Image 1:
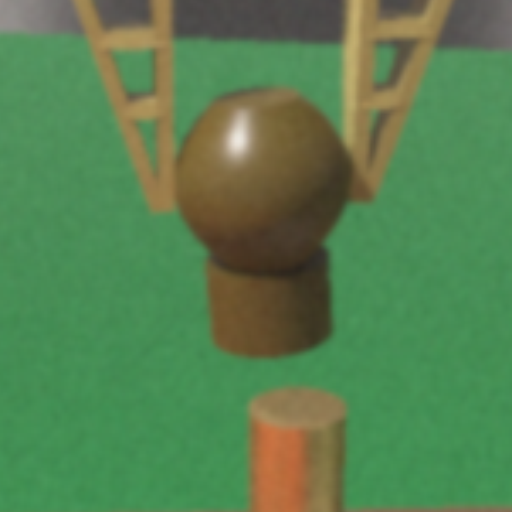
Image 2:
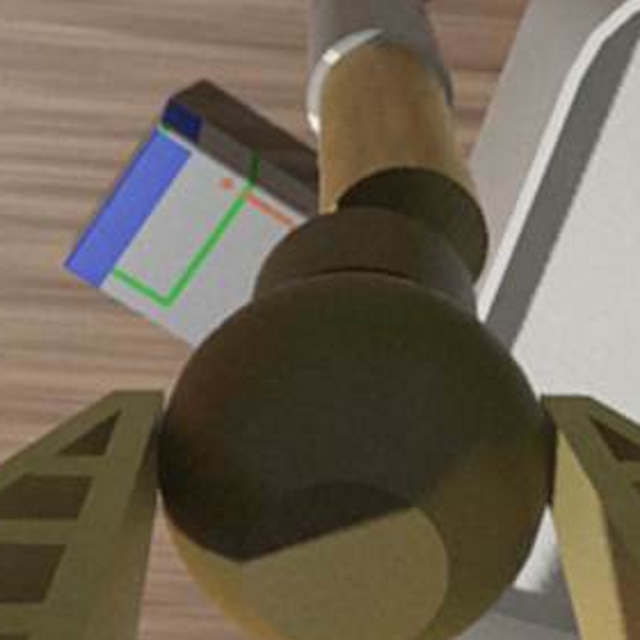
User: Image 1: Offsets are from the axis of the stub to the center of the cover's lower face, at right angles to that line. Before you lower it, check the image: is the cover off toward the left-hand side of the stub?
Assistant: Yes
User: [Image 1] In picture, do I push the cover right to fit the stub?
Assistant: Yes
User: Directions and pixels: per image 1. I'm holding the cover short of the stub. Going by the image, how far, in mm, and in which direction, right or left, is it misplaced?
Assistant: 5 mm, left
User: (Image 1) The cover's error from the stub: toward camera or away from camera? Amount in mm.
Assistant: Toward camera, 2 mm.
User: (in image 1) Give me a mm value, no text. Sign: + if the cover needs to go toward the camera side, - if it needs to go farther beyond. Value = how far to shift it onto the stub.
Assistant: -2
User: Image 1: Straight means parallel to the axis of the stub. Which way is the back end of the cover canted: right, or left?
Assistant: It's canted left.
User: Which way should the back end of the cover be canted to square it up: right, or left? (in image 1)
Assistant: It should be canted right.
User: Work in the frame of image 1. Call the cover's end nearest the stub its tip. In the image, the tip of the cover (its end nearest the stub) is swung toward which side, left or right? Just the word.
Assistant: right
